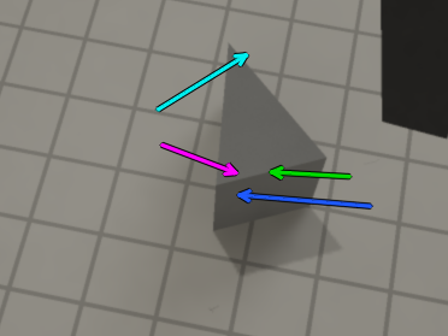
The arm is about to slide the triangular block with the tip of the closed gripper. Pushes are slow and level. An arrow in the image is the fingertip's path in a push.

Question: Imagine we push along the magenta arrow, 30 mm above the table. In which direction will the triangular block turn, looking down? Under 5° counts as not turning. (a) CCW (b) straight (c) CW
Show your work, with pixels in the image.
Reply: The push goes from [162, 145] to [235, 172].
In the image, it goes mostly right.
The center of mass is at [252, 154]. Projected to the push's height, it's at [253, 144].
The push's line passes below the center of mass.
Pushing right, below the center of mass, turns it counterclockwise.
Answer: a
